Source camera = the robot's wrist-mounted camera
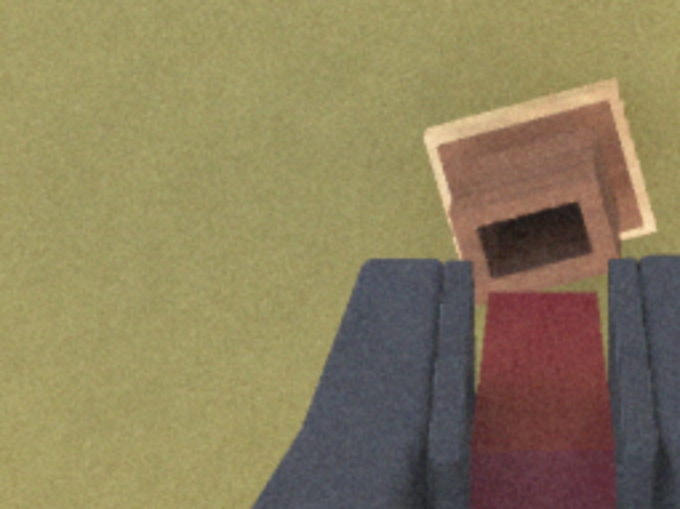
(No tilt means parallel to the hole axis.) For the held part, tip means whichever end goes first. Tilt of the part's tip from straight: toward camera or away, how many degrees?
Away, 5.4°
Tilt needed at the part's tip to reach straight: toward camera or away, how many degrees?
Toward, 5.4°
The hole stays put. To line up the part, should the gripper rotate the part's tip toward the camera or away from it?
Rotate the tip 5.4° toward the camera.
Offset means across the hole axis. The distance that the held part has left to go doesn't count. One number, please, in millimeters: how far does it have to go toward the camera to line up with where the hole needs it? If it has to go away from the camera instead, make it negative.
+3.7 mm
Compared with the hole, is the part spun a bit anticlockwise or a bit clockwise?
clockwise
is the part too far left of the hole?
no
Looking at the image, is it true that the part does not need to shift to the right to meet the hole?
Yes
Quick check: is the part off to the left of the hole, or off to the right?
It's off to the right.
